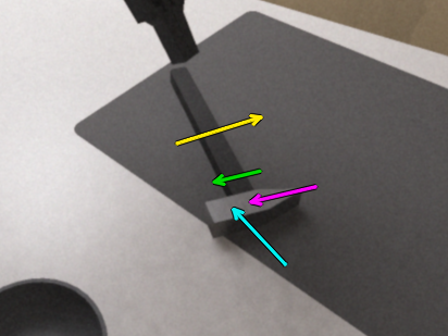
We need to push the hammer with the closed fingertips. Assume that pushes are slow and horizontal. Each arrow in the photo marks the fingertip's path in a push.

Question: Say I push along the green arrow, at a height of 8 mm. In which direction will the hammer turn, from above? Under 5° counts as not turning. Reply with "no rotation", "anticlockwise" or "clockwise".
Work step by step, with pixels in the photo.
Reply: The push goes from [259, 171] to [214, 182].
In the photo, it goes mostly left.
The center of mass is at [240, 198].
The push's line passes above the center of mass.
Pushing left, above the center of mass, turns it counterclockwise.
Answer: anticlockwise
